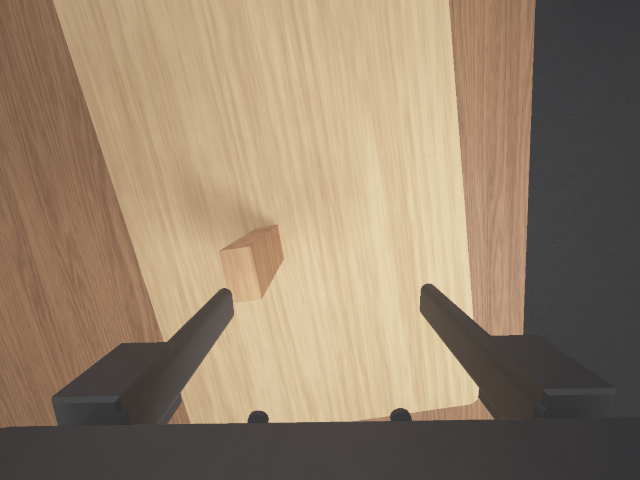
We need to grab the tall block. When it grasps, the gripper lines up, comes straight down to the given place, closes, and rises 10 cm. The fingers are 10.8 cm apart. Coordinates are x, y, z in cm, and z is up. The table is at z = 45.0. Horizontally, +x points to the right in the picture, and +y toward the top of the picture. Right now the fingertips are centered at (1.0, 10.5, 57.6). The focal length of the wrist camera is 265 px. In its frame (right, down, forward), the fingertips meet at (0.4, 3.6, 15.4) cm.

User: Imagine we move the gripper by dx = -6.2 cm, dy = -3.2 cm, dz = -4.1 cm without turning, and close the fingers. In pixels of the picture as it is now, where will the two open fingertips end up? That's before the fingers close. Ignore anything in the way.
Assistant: (173, 319) and (314, 316)

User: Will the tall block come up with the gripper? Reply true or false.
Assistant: false

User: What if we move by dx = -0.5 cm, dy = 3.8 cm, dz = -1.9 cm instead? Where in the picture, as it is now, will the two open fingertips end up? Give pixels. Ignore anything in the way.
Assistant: (231, 233) and (404, 229)

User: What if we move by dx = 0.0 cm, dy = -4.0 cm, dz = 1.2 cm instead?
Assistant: (231, 376) and (421, 373)

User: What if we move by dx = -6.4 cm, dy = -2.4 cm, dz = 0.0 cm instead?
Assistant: (130, 339) and (308, 335)

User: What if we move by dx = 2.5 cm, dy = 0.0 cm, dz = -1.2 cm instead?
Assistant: (280, 295) and (453, 291)

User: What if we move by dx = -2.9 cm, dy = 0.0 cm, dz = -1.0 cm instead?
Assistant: (193, 295) and (366, 291)

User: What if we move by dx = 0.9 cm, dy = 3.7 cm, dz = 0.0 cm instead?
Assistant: (245, 241) and (440, 235)

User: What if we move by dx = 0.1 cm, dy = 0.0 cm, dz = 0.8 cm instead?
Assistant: (230, 309) and (425, 304)

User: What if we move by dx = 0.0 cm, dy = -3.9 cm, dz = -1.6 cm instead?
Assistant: (245, 347) and (406, 344)
